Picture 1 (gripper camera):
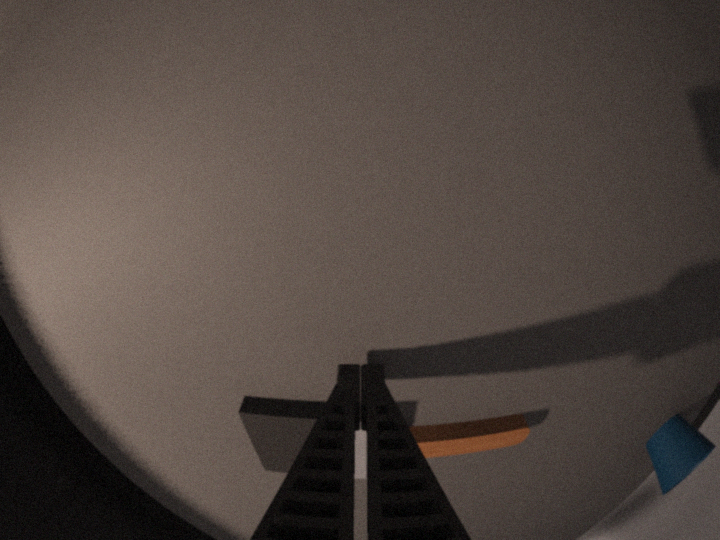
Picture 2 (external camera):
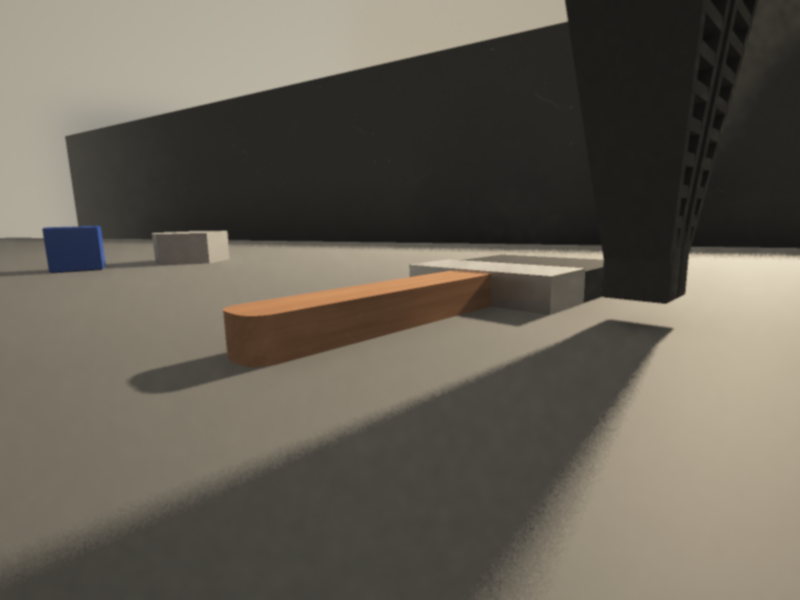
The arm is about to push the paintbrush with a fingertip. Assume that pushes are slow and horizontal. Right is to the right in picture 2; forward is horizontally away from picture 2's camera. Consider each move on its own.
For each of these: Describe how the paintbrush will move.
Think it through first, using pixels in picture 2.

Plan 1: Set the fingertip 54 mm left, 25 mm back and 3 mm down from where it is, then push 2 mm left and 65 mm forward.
Center of mass: [484, 284]
Path: [477, 327] to [445, 287]
Looking along the push, its line passes 15 mm left of the center of mass.
Pushing on the left turns it clockwise.
Answer: It slides, and turns clockwise by about 25° (seen from above).

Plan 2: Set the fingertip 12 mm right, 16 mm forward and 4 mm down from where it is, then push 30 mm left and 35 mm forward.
Center of mass: [484, 284]
Path: [653, 298] to [533, 284]
Looking along the push, its line passes 24 mm right of the center of mass.
Pushing on the right turns it counterclockwise.
Answer: It slides, and turns counterclockwise by about 15° (seen from above).

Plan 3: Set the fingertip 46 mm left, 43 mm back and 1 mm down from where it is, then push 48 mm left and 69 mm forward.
Center of mass: [484, 284]
Path: [530, 339] to [342, 291]
Looking along the push, its line passes 52 mm left of the center of mass.
Pushing on the left turns it clockwise.
Answer: It slides, and turns clockwise by about 30° (seen from above).

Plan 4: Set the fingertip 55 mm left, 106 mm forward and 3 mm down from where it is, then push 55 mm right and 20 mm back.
Center of mass: [484, 284]
Path: [435, 270] to [551, 272]
Looking along the push, its line passes 58 mm left of the center of mass.
Pushing on the left turns it clockwise.
Answer: It slides, and turns clockwise by about 25° (seen from above).

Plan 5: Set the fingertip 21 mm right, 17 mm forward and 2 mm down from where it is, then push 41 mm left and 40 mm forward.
Center of mass: [484, 284]
Path: [678, 290] to [526, 277]
Looking along the push, its line passes 27 mm right of the center of mass.
Pushing on the right turns it counterclockwise.
Answer: It slides, and turns counterclockwise by about 20° (seen from above).

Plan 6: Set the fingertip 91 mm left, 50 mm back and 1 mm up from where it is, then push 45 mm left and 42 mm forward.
Center of mass: [484, 284]
Path: [309, 345] to [180, 308]
Looking along the push, its line passes 100 mm left of the center of mass.
Pushing on the left turns it clockwise.
Answer: It slides, and turns clockwise by about 25° (seen from above).

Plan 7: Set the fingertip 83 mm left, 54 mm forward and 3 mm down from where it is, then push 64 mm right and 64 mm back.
Center of mass: [484, 284]
Path: [376, 284] to [592, 312]
Looking along the push, its line passes 20 mm right of the center of mass.
Pushing on the right turns it counterclockwise.
Answer: It slides, and turns counterclockwise by about 45° (seen from above).

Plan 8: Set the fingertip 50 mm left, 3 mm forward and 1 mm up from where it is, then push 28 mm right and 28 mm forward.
Center of mass: [484, 284]
Path: [475, 294] to [538, 280]
Looking along the push, its line passes 19 mm right of the center of mass.
Pushing on the right turns it counterclockwise.
Answer: It slides, and turns counterclockwise by about 5° (seen from above).
